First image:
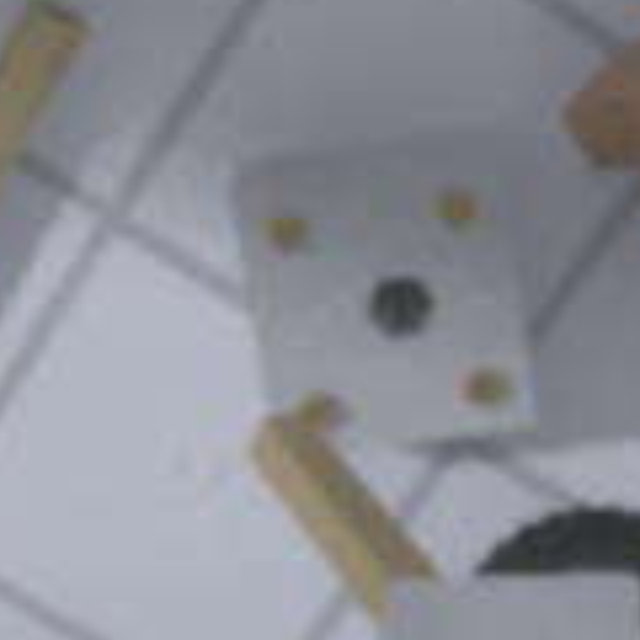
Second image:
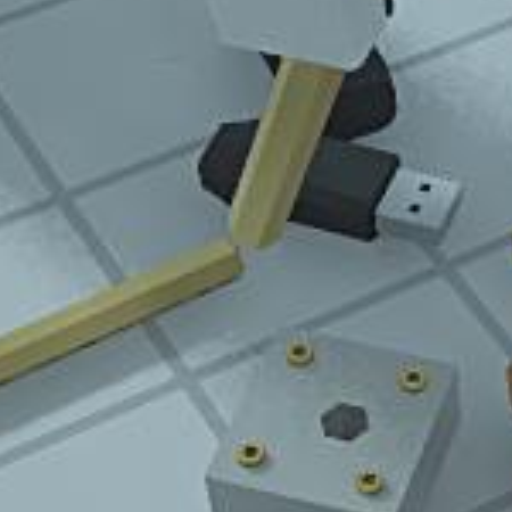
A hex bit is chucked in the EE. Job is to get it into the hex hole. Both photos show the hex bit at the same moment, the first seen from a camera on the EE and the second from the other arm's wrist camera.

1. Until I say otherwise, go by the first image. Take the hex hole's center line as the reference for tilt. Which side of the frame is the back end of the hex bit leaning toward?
Right
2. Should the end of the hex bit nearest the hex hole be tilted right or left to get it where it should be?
right
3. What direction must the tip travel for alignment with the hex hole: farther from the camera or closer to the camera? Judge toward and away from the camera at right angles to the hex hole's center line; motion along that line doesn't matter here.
Closer
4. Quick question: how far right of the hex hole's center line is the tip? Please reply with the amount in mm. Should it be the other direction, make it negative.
-10.3
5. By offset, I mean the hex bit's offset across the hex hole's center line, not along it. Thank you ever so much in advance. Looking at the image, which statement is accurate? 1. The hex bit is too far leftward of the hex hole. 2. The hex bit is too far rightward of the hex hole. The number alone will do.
1
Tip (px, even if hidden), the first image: x=284, y=444
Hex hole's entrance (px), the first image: x=401, y=307
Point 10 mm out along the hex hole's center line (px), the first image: x=400, y=335
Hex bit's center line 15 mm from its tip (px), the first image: x=336, y=510
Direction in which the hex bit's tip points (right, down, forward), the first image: [-0.44, -0.36, 0.82]
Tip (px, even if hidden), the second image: x=252, y=229
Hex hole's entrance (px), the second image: x=345, y=422
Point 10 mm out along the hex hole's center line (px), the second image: x=340, y=380
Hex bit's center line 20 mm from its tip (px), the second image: x=281, y=151
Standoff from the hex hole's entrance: 38.6 mm
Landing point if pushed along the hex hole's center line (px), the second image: x=281, y=405
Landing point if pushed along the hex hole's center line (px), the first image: x=306, y=318
